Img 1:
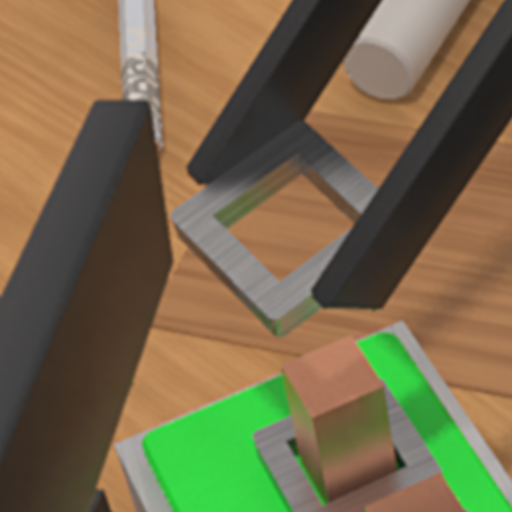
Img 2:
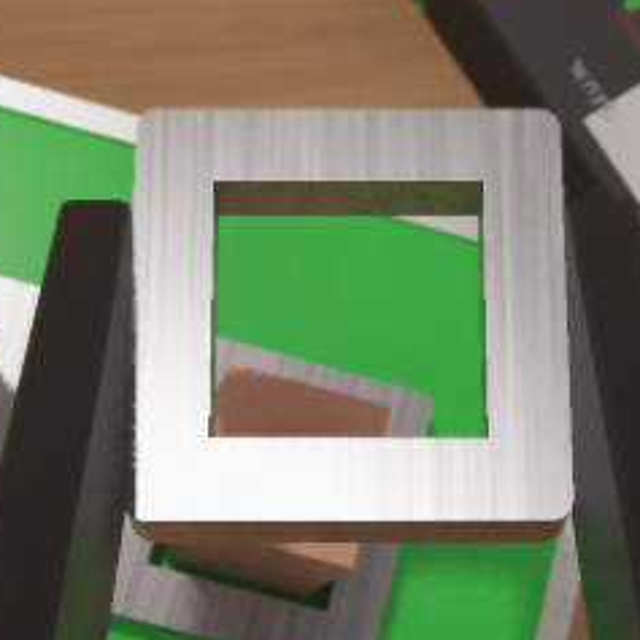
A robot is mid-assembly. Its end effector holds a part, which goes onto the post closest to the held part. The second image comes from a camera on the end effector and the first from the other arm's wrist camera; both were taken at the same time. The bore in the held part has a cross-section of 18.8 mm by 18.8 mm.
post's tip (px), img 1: x=331, y=375
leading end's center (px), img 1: x=293, y=236
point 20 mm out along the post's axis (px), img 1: x=319, y=306
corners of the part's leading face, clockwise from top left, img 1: x=174, y=234, x=307, y=139, x=413, y=238, x=279, y=341
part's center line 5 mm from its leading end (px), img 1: x=289, y=221
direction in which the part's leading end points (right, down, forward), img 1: [0.01, 0.56, 0.83]
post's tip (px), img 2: x=291, y=465
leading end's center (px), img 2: x=348, y=338
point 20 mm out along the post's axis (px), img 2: x=323, y=431
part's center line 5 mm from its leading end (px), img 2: x=348, y=314
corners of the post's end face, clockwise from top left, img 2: x=231, y=362, x=392, y=406, x=352, y=568, x=188, y=524
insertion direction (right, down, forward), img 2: [-0.15, 0.20, 0.97]
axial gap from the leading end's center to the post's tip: 42.0 mm
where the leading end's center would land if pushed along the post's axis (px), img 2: x=276, y=428
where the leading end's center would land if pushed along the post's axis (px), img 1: x=322, y=388

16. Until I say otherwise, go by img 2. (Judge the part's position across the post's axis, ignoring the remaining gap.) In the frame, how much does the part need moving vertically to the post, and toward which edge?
3.3 mm, toward the bottom edge

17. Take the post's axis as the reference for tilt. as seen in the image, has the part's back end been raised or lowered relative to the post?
it's been raised.

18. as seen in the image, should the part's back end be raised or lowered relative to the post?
it should be lowered.

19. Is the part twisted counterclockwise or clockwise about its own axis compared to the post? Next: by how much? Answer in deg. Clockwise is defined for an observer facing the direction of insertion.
counterclockwise, 13 degrees

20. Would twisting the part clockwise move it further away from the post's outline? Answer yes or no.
No
